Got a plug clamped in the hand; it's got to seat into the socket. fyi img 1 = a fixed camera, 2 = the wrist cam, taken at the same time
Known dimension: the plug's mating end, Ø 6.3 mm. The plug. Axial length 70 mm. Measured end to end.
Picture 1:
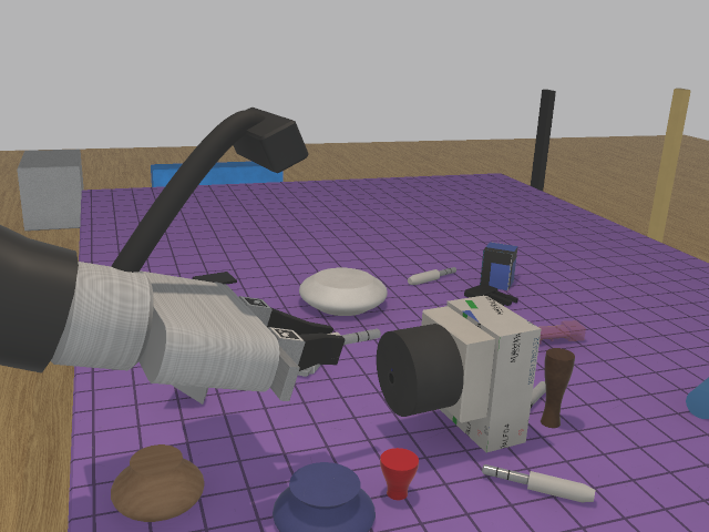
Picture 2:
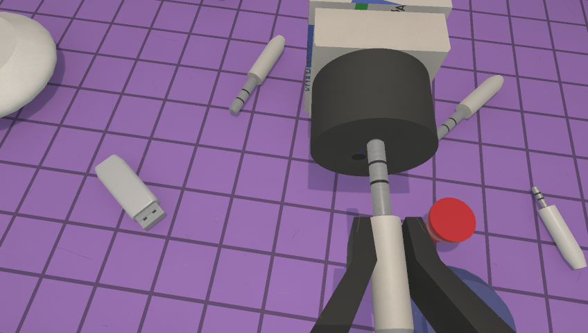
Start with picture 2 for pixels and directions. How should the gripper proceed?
Swing the plug's rear end 2 degrees left, pivoting on its leading end. Shift the plug 7.1 mm left and 34.8 mm farther from the camera. Then push it straight in.
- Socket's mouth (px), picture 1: (391, 378)
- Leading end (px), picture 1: (379, 333)
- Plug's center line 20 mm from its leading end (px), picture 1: (352, 338)
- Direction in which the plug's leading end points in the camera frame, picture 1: [0.89, -0.13, 0.45]
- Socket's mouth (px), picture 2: (358, 157)
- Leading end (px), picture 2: (375, 141)
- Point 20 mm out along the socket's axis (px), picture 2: (360, 196)
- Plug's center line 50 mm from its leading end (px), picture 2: (389, 281)
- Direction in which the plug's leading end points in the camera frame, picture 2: [0.00, -0.92, 0.40]
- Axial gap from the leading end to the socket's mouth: 11.3 mm
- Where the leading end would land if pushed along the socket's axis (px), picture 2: (373, 116)
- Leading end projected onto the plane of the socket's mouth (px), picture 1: (394, 330)

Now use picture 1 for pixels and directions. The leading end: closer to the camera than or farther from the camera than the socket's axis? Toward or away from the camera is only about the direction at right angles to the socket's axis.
Closer

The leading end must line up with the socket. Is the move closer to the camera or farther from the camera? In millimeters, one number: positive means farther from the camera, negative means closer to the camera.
17.4
